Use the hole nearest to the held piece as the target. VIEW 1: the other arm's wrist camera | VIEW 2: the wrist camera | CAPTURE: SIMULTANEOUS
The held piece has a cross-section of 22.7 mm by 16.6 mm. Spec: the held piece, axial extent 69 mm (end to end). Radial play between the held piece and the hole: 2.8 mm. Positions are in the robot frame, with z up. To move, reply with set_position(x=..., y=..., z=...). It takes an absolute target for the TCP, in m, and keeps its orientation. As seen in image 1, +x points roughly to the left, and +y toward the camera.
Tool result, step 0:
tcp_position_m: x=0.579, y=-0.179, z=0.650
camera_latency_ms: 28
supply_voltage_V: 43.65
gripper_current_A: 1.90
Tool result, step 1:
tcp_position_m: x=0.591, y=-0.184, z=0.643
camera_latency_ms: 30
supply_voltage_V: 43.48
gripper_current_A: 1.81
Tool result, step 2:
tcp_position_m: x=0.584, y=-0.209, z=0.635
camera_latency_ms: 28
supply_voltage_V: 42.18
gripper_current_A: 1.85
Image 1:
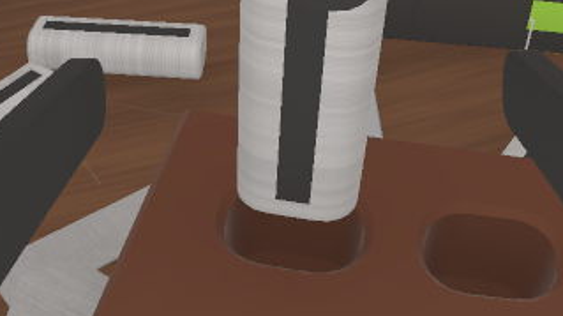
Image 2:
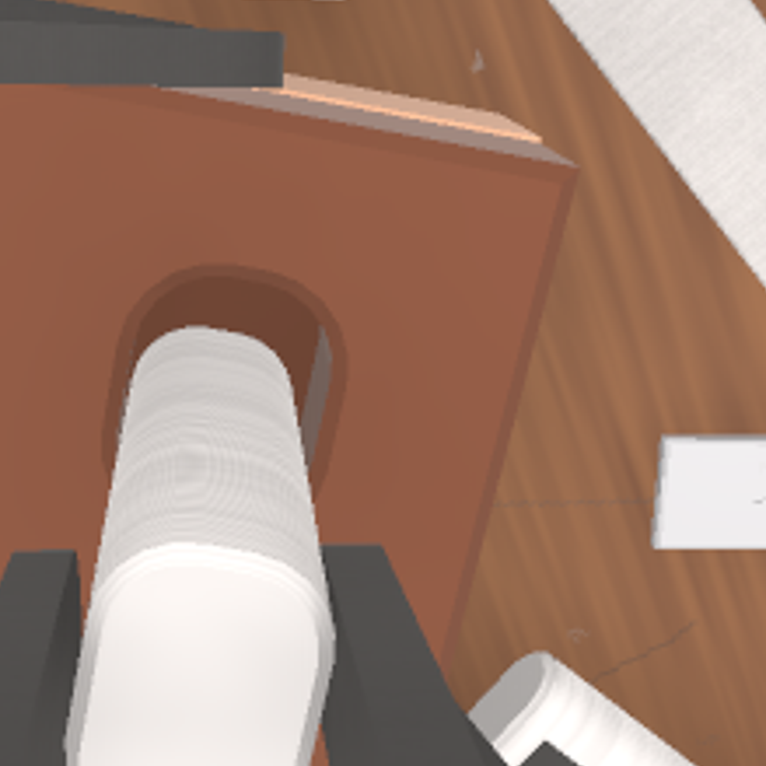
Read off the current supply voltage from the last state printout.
42.18 V
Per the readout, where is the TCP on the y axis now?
-0.209
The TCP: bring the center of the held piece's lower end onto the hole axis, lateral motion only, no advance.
set_position(x=0.584, y=-0.211, z=0.635)
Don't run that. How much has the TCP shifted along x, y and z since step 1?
x=-0.007, y=-0.025, z=-0.008
